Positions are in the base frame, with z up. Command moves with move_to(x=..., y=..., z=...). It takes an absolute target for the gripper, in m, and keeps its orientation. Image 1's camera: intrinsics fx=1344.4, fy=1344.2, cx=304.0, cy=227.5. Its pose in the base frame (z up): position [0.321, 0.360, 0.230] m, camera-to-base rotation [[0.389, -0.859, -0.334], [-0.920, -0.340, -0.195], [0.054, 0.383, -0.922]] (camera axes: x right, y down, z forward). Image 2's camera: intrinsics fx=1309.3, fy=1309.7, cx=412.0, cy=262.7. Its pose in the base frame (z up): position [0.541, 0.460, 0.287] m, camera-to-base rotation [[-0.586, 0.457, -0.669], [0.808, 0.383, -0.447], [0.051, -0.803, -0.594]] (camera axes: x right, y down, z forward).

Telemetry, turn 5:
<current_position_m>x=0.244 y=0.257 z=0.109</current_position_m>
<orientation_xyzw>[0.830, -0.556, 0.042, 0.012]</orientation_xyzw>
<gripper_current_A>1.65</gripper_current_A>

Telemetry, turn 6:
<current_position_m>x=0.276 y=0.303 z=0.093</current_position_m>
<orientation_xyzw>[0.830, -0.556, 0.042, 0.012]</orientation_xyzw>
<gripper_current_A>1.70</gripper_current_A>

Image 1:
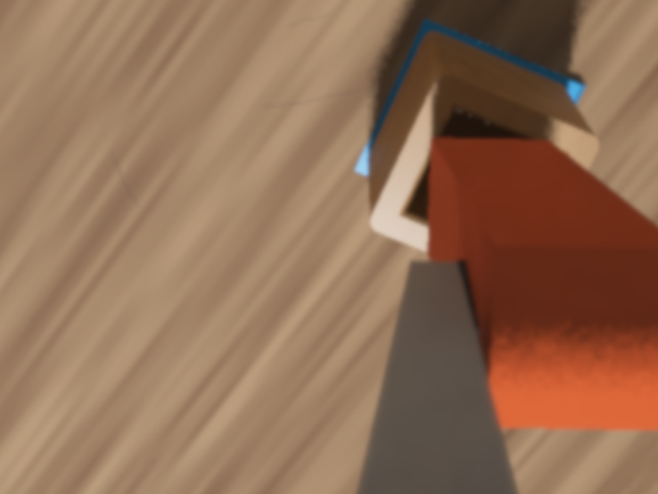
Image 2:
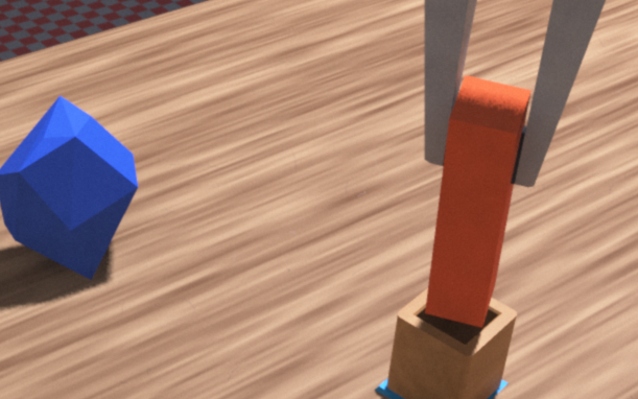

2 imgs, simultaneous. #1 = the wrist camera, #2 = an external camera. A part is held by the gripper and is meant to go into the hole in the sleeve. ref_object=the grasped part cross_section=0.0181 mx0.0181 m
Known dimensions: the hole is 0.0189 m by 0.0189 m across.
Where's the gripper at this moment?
x=0.276 y=0.303 z=0.093
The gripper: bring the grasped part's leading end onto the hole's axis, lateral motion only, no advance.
move_to(x=0.276, y=0.303, z=0.093)
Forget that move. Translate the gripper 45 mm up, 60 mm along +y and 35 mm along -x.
move_to(x=0.241, y=0.363, z=0.138)
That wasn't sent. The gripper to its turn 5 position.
move_to(x=0.244, y=0.257, z=0.109)
